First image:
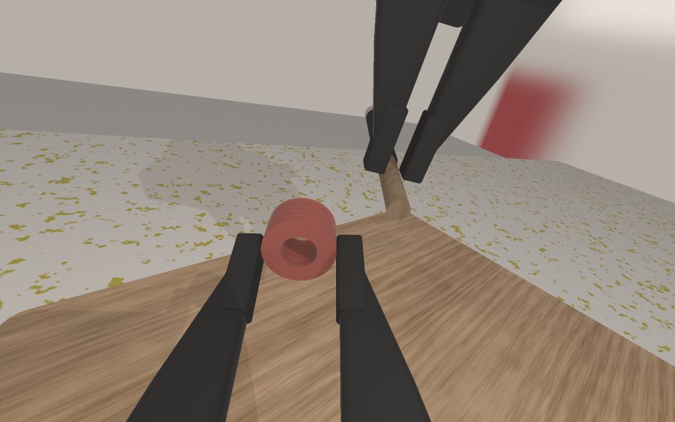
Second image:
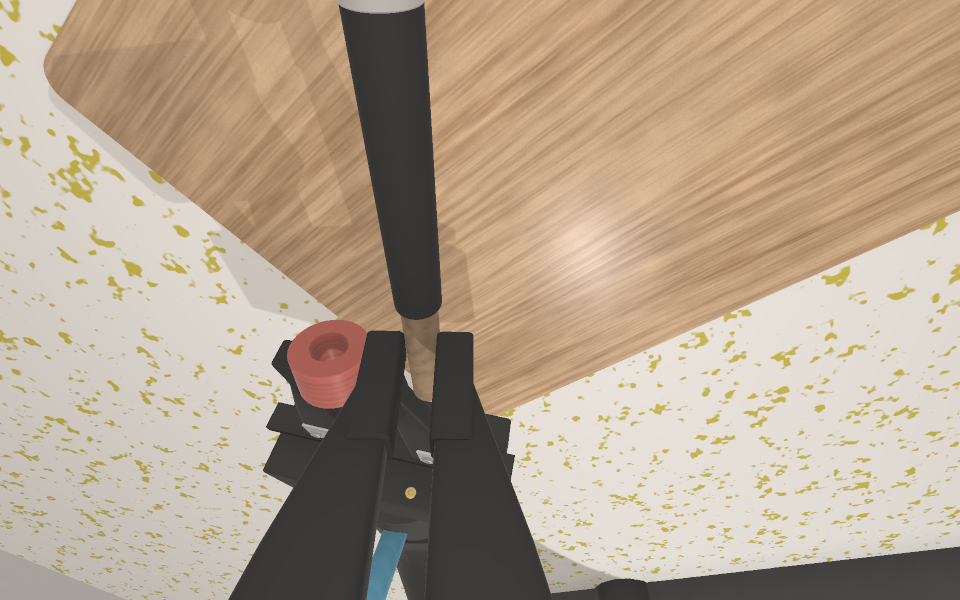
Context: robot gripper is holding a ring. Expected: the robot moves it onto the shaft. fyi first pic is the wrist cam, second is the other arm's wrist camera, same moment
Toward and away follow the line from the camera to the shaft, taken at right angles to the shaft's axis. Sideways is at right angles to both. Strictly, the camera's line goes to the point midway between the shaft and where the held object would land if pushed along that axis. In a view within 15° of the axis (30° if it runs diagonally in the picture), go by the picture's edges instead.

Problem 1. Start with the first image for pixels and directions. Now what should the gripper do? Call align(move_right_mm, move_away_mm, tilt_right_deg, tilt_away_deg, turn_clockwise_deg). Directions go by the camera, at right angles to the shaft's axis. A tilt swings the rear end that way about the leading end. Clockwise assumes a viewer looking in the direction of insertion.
align(34.4, -4.2, -2, 7, 0)
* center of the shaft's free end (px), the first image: [398, 210]
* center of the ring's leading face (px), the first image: [302, 227]
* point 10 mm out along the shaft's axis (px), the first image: [403, 229]
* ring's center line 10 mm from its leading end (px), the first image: [300, 243]
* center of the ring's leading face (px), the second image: [328, 346]
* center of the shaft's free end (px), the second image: [428, 387]
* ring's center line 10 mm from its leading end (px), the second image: [334, 367]
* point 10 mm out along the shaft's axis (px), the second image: [430, 404]
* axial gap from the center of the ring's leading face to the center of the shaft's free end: 1.6 mm
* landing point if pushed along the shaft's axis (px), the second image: [327, 343]
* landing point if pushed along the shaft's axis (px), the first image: [303, 224]
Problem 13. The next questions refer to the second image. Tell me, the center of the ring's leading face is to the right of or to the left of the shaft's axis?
left
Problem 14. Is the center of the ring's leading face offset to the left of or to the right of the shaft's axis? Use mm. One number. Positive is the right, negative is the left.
-24.0
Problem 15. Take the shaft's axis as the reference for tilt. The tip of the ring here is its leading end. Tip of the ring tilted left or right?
Right
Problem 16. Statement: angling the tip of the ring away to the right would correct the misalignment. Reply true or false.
false
